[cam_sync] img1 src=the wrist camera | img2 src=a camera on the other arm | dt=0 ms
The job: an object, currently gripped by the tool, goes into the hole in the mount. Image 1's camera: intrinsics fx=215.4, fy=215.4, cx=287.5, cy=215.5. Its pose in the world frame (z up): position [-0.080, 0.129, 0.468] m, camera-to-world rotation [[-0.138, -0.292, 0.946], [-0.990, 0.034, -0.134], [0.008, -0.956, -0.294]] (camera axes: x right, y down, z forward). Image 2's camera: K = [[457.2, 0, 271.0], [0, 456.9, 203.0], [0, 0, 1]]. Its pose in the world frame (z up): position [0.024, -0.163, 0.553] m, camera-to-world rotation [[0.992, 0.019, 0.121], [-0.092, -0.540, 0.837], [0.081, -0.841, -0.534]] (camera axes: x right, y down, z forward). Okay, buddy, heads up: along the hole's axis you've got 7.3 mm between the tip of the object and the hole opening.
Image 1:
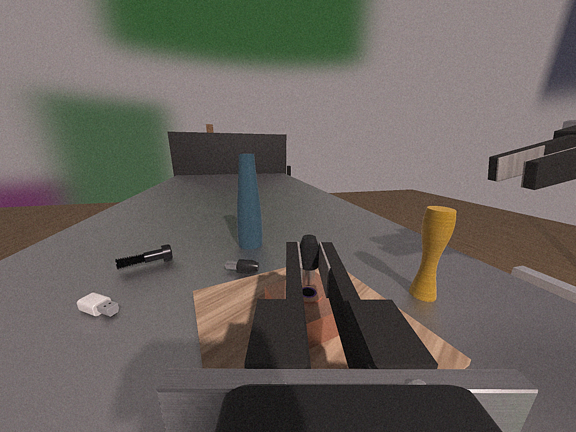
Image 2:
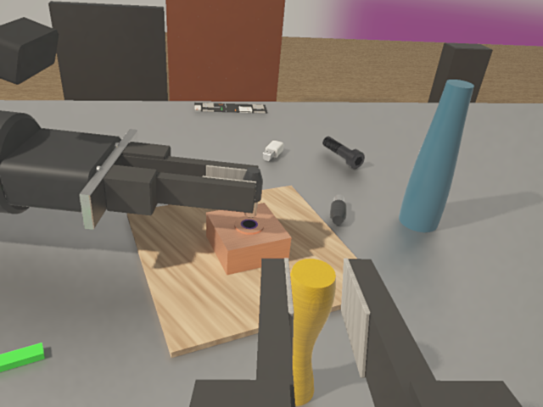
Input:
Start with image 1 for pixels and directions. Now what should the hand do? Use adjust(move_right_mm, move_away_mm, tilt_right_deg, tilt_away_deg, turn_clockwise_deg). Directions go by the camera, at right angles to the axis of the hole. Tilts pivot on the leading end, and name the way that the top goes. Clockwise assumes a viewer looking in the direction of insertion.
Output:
adjust(0.0, -0.2, 1, 0, 0)
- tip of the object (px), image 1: (308, 283)
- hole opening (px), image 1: (308, 292)
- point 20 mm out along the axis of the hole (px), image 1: (309, 267)
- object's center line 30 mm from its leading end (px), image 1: (309, 243)
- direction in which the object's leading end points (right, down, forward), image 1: [0.01, 0.96, 0.29]
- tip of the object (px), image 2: (250, 215)
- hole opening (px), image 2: (249, 224)
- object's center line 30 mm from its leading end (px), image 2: (253, 176)
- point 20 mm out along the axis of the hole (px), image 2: (250, 199)
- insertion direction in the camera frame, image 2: [-0.08, 0.84, 0.53]
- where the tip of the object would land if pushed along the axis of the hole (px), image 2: (249, 224)
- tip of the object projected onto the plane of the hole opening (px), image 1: (308, 292)
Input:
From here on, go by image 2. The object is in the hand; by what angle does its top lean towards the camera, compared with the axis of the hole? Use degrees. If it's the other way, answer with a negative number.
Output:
-1
